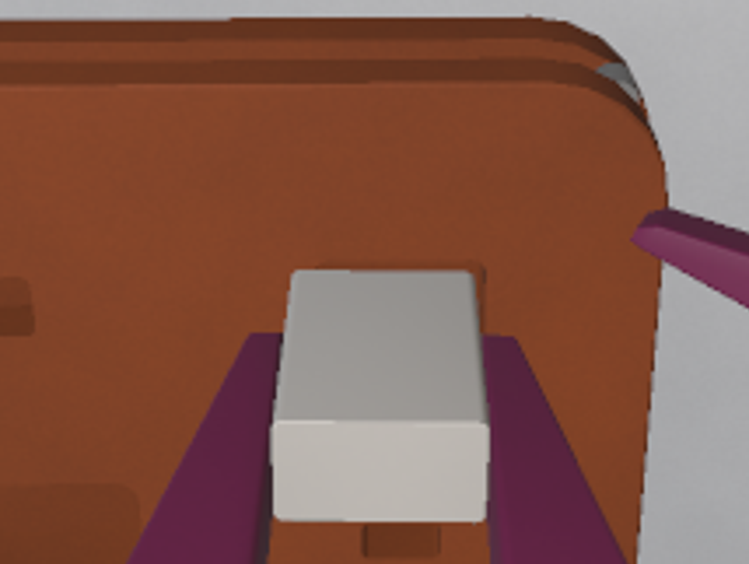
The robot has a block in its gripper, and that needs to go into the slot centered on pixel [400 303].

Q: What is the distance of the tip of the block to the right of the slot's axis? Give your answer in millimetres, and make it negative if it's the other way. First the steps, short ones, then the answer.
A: Tip at (382, 315), slot at (400, 303)
Gap along the axis ≈ 23.0 mm
Pushed straight in, it lands at (382, 209)
Its miss has a component of 16.6 px left
Scale that way ≈ 8.66 px/mm
Offset = 16.6 / 8.66 = 1.9 mm
Answer: -1.9
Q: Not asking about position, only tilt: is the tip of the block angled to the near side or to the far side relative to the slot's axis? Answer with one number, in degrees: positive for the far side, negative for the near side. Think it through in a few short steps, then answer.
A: Tip at (382, 315)
20 mm back along its center line: (381, 414)
If it were straight, that would be at (383, 430)
The difference has a component of 14.7 px to the near side
At about 9.04 px/mm, that's 14.7 / 9.04 = 1.6 mm
Its back end leans asin(1.6 / 20) = 5° that way, so its tip points to the far side
Answer: 5
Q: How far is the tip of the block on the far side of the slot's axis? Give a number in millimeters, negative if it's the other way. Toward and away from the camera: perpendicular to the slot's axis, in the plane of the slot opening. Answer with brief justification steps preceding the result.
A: Tip at (382, 315), slot at (400, 303)
Gap along the axis ≈ 23.0 mm
Pushed straight in, it lands at (382, 209)
Its miss has a component of 94.4 px to the near side
Scale that way ≈ 7.54 px/mm
Offset = 94.4 / 7.54 = 12.5 mm
Answer: -12.5
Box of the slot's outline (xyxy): [313, 259, 486, 345]
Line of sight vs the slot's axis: 31°
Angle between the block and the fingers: 5°
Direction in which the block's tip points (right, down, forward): [-0.02, -0.42, 0.91]
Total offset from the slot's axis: 12.7 mm
